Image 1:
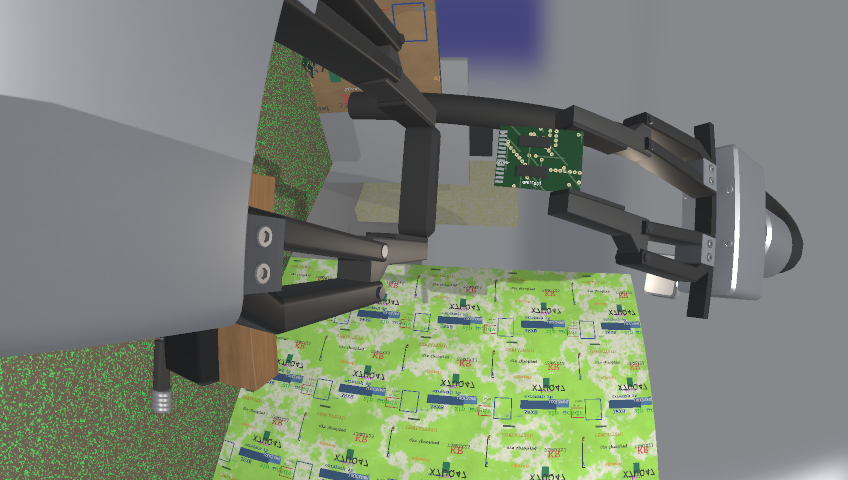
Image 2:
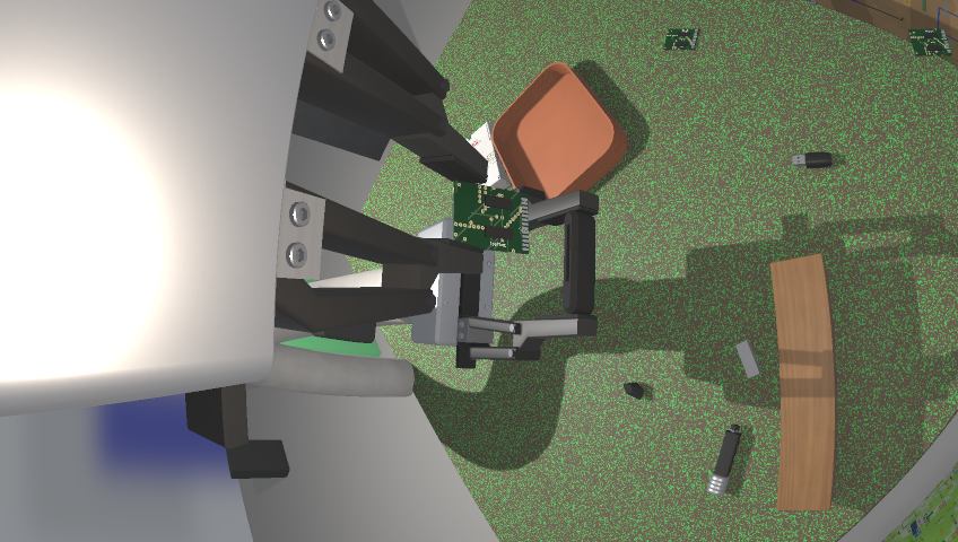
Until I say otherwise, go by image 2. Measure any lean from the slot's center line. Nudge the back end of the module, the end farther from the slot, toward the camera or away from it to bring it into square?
Toward the camera

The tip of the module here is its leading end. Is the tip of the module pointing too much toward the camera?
Yes

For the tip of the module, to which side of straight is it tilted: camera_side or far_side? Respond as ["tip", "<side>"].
["tip", "camera_side"]

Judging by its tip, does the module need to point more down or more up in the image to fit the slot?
down

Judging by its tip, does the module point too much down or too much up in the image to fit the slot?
up

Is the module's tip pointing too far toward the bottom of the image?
No

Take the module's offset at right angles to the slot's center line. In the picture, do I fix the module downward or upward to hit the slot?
Fix it downward in the picture.

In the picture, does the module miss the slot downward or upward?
It misses upward in the picture.

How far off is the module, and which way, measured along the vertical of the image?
9 mm toward the top

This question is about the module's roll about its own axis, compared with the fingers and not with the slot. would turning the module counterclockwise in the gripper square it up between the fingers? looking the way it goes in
no

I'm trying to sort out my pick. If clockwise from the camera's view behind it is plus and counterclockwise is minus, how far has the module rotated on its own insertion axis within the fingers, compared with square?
-6°
